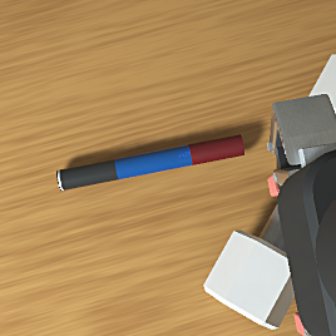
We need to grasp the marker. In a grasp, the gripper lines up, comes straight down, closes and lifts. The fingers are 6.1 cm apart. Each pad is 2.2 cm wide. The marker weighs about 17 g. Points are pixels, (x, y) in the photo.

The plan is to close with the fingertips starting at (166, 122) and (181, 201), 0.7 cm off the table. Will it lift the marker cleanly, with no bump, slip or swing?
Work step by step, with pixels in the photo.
Way in: clear.
The fingers overlap it by 0.9 cm from their tips.
Width at the pads: 1.5 cm
Once gripped, the pads press on it head-on.
Weight: about 17 g
Center of mass: (151, 162), 1.7 cm horizontally from the middle of where it's gripped
The pads can hold that.
Answer: Yes
